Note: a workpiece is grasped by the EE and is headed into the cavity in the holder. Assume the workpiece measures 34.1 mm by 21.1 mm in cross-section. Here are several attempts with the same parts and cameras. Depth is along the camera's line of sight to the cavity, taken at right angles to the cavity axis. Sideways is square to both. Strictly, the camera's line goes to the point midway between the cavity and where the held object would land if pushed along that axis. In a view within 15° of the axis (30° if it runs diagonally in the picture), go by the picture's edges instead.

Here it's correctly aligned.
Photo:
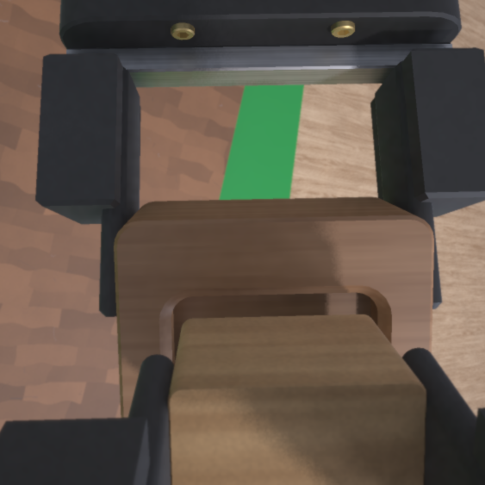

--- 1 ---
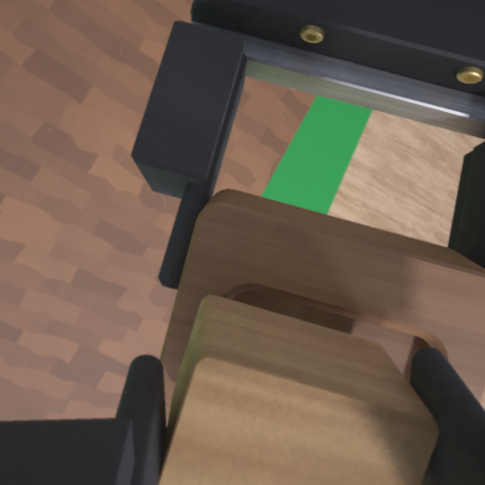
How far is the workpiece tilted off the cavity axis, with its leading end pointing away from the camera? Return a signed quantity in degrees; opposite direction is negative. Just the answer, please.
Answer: -2
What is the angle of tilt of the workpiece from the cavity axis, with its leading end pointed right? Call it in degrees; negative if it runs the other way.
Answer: -4

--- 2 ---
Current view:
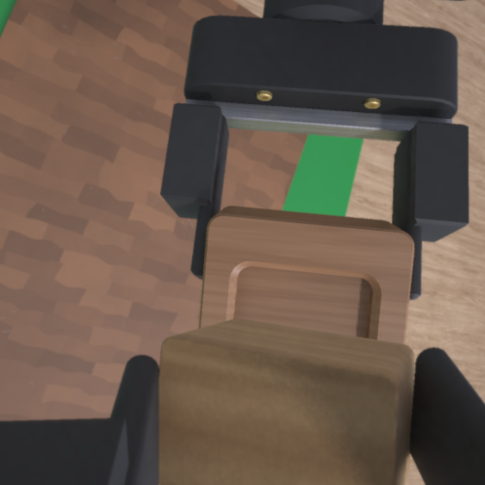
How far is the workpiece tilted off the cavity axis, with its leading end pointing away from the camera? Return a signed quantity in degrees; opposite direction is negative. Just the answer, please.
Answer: 12
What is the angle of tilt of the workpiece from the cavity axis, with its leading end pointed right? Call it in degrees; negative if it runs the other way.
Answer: 17

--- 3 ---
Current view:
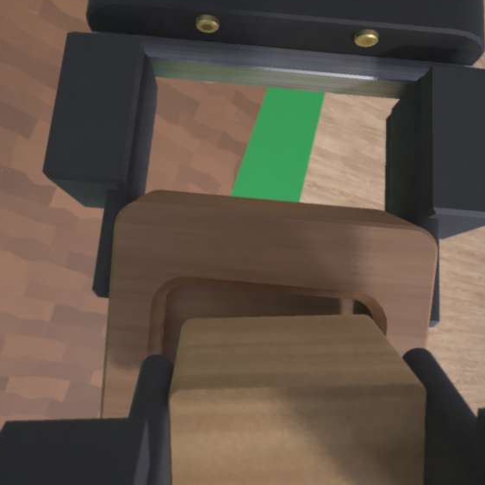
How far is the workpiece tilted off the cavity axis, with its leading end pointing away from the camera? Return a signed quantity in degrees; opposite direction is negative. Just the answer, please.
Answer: -2
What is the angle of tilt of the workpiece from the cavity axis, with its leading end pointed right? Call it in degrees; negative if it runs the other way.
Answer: -1

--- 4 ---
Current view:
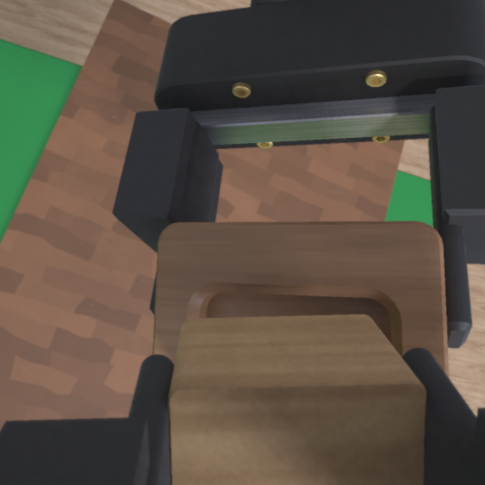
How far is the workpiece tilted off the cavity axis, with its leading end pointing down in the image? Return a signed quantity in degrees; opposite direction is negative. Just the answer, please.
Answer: -16
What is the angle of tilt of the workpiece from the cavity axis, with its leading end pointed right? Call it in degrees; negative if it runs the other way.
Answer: -18

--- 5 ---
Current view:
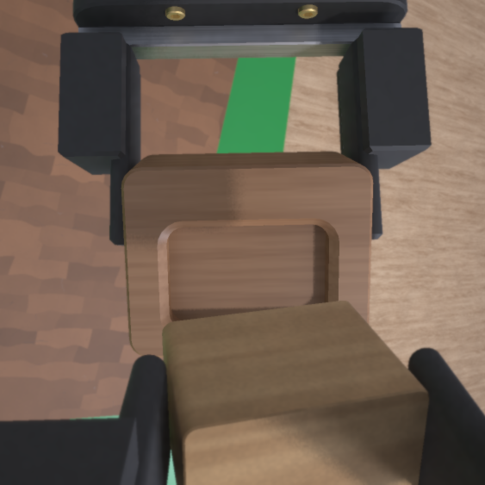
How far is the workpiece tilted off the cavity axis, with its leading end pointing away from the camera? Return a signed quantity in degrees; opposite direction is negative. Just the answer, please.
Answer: -9
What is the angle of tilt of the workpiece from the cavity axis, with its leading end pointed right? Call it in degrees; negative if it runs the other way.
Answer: -11

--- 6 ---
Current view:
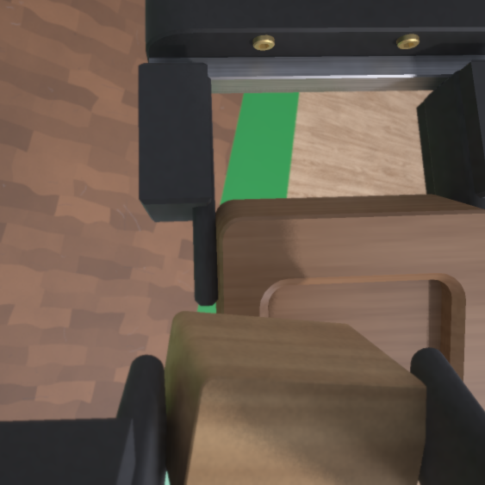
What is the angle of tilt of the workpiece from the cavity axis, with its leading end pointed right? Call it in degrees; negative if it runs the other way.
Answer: -9

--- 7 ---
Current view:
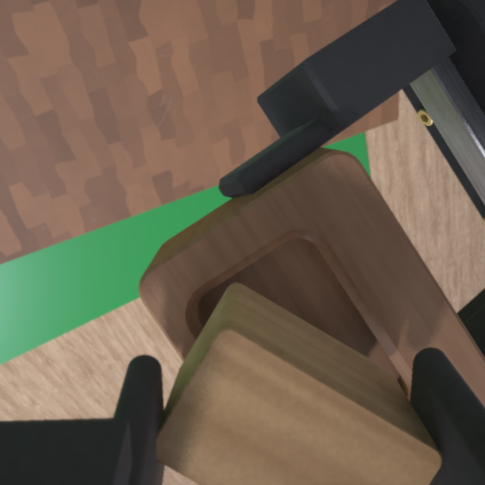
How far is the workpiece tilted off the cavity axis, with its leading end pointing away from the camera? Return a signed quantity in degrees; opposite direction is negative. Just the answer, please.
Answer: 3
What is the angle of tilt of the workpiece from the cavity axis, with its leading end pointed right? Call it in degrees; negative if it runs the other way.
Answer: 2
